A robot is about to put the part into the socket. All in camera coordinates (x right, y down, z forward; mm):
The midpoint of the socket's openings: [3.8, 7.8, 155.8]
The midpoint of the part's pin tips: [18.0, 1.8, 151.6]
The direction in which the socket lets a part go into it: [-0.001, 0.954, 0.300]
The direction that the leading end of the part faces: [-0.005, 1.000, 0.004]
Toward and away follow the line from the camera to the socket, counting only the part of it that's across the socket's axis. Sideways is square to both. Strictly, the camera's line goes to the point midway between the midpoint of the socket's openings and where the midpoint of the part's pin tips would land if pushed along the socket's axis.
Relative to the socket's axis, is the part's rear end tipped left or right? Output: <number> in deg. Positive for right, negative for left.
-1
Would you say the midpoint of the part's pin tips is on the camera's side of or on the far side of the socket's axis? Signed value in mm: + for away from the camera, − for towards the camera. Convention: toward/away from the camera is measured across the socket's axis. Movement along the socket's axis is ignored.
-1.2
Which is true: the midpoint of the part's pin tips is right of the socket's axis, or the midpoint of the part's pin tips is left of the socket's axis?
right
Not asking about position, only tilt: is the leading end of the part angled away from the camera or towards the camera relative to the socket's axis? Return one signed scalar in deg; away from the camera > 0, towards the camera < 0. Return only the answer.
-17
